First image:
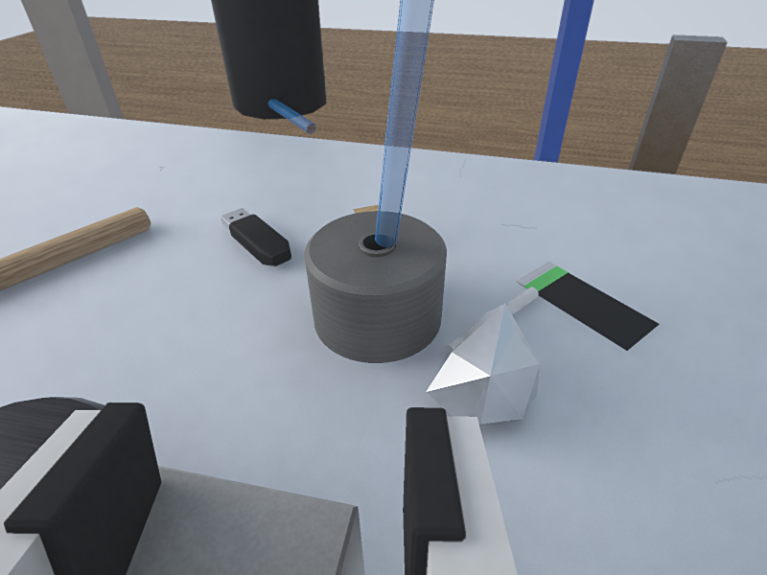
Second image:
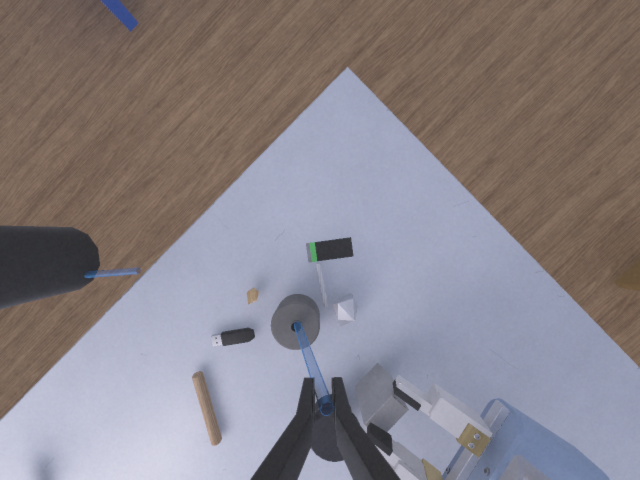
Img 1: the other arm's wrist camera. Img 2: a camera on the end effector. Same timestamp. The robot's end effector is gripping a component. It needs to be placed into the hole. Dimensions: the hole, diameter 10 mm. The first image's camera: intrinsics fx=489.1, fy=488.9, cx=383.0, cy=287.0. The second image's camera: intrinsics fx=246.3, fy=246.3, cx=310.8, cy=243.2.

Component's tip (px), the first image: (386,239)
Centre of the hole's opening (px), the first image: (377,242)
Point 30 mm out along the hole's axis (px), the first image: (374,160)
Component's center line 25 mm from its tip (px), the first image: (393,180)
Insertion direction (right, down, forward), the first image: [0.02, 0.77, 0.64]
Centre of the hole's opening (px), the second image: (295,327)
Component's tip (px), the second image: (297,325)
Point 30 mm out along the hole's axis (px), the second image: (292,340)
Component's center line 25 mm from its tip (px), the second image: (301,335)
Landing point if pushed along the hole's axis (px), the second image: (297,324)
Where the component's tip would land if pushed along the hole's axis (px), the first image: (386,242)

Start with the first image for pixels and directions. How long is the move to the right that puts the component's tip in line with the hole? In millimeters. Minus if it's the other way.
-3

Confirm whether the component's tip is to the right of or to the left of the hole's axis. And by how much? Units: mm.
3 mm right

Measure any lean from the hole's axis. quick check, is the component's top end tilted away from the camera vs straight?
no

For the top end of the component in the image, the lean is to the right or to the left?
right

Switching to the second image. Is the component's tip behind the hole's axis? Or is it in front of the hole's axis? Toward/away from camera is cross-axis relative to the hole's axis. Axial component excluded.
In front

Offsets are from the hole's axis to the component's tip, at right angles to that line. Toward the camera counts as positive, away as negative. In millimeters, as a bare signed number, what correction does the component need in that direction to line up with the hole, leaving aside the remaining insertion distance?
-3
